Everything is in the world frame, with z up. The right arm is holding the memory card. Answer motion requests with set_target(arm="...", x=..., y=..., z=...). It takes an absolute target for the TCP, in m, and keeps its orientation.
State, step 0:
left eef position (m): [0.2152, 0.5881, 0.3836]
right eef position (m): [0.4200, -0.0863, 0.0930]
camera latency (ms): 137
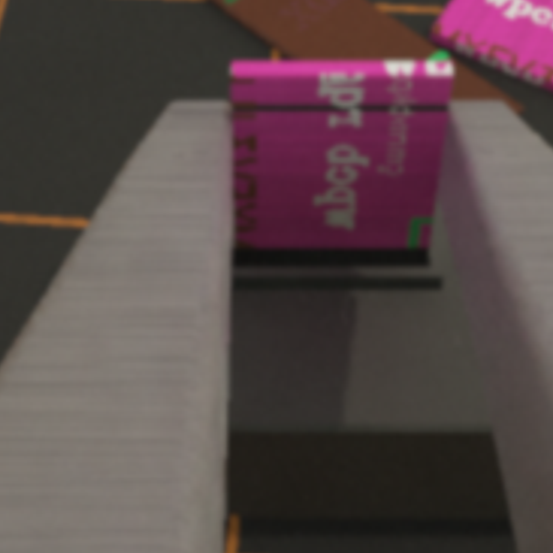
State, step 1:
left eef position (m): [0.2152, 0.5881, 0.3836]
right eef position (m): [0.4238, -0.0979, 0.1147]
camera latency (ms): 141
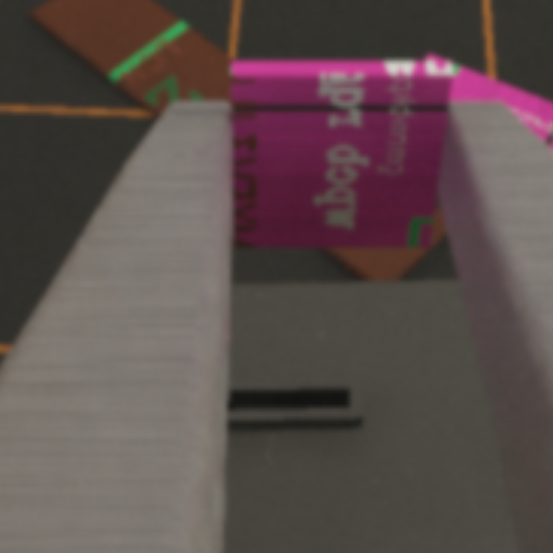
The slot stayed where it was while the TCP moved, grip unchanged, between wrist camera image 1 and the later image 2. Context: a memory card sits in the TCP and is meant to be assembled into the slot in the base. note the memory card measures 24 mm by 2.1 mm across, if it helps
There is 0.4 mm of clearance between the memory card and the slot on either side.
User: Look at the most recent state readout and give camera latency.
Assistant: 141 ms
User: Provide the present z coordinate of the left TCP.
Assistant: 0.3836 m
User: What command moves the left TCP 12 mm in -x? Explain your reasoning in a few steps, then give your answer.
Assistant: Now at [0.2152, 0.5881, 0.3836]
Move by [-0.0120, 0.0000, 0.0000]
x: 0.2152 - 0.0120 = 0.2032
y: 0.5881 + 0.0000 = 0.5881
z: 0.3836 + 0.0000 = 0.3836
Answer: set_target(arm="left", x=0.2032, y=0.5881, z=0.3836)
